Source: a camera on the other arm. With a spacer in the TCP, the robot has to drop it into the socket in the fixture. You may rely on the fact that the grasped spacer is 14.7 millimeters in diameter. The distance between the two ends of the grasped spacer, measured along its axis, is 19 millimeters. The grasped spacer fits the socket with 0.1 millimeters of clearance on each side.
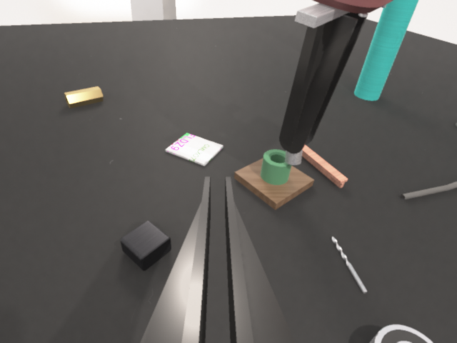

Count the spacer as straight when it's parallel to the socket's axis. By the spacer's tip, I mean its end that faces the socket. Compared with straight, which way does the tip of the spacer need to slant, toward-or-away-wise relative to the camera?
Away from the camera

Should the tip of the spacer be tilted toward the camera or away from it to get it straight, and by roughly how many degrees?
Away from the camera, 9°

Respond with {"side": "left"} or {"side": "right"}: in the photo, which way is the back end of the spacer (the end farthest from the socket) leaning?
{"side": "left"}

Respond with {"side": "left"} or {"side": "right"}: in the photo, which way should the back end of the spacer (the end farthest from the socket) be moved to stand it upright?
{"side": "right"}

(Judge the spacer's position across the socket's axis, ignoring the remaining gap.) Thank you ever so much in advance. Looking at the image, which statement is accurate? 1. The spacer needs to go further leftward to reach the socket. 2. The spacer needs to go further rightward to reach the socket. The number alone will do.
1

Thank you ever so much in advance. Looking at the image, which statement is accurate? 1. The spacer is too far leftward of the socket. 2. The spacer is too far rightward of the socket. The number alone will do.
2

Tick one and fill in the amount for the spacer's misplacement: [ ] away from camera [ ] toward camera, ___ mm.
Toward camera, 5.8 mm

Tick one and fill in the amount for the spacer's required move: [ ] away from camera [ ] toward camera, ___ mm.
Away from camera, 5.8 mm
